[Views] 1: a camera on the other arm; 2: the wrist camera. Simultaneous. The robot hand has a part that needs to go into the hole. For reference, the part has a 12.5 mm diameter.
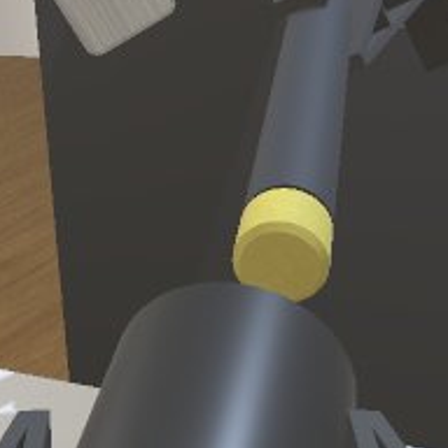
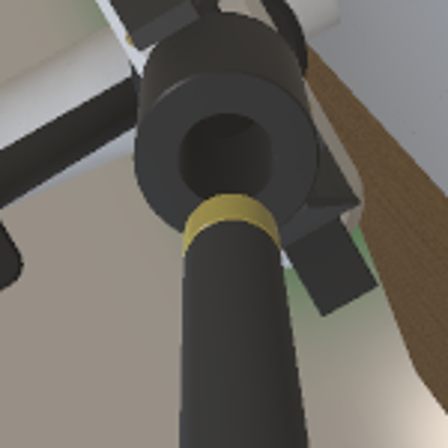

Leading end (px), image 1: (280, 267)
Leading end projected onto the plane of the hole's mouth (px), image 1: (254, 374)
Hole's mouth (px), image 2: (226, 159)
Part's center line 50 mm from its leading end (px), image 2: (241, 413)
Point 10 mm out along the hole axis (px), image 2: (228, 184)
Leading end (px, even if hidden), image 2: (230, 235)
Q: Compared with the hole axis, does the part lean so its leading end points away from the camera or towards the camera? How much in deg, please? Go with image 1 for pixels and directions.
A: Towards, 1 degree
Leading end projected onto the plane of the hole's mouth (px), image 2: (226, 176)
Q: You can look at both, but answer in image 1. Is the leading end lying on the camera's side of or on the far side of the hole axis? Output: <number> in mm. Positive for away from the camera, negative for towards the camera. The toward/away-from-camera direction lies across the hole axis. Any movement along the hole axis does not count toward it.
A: -1.6
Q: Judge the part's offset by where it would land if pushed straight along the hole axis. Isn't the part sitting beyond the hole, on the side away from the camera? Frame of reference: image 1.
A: No
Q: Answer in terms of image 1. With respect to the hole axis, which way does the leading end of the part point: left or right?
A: Right
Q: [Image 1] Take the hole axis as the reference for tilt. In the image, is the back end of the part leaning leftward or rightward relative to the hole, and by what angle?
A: Leftward, 2°
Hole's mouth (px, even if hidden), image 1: (234, 380)
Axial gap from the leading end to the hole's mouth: 21.8 mm
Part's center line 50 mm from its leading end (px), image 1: (306, 104)
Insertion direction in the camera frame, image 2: [0.01, -0.36, 0.93]
